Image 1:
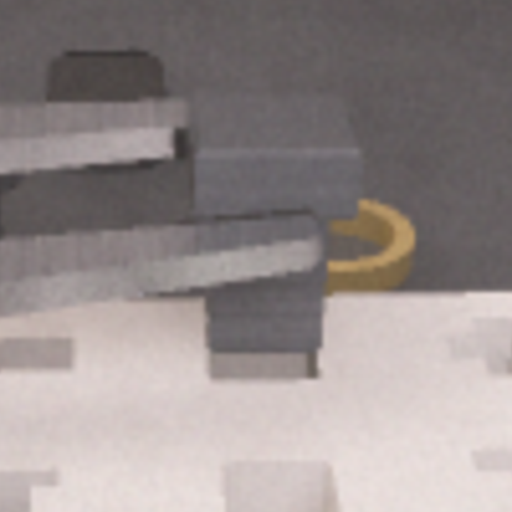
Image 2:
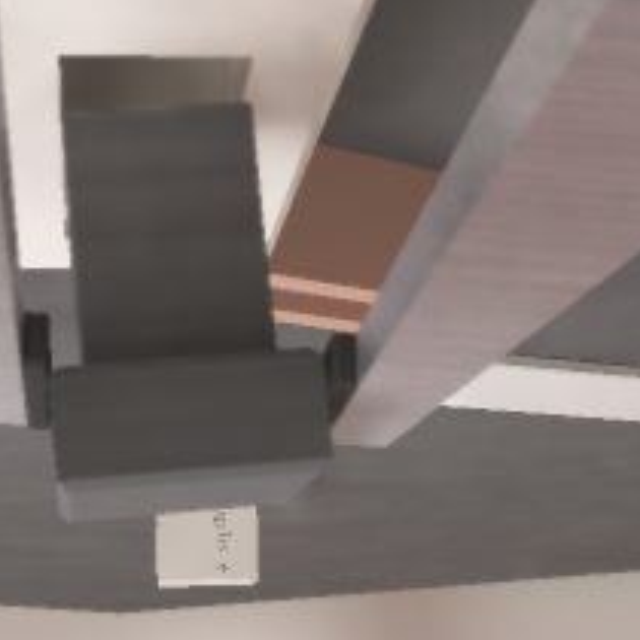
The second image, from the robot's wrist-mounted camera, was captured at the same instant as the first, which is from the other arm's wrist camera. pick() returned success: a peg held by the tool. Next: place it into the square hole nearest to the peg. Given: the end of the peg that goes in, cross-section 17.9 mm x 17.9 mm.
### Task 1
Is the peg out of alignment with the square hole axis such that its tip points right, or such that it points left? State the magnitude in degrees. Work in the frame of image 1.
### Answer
Left, 1 degree

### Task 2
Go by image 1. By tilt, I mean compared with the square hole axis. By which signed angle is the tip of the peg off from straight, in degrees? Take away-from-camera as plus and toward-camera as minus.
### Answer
-5°

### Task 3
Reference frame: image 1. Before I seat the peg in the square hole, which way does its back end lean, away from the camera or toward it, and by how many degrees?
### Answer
Away from the camera, by 5 degrees.

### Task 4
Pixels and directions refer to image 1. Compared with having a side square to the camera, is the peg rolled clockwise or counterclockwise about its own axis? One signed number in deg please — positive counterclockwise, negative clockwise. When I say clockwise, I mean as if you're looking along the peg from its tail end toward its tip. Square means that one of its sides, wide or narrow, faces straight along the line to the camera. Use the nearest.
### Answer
6

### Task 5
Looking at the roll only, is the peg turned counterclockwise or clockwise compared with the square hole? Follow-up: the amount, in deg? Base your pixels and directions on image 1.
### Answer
0 degrees
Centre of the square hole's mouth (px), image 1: (260, 350)
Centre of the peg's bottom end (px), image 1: (261, 328)
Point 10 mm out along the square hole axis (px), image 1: (263, 298)
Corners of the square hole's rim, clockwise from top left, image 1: (203, 322), (310, 320), (320, 379), (209, 381)
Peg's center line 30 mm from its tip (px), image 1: (270, 156)
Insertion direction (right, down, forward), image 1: [0.02, 0.79, 0.61]
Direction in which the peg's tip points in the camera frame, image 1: [0.00, 0.83, 0.55]
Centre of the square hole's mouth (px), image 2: (151, 96)
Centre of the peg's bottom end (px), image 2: (151, 139)
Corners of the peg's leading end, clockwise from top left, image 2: (65, 112), (245, 100), (227, 163), (66, 174)
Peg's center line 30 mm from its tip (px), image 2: (181, 439)
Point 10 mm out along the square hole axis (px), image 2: (153, 194)
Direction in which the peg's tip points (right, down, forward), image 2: [-0.10, -0.99, 0.04]
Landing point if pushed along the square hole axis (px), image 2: (150, 95)
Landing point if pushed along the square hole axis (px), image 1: (260, 350)
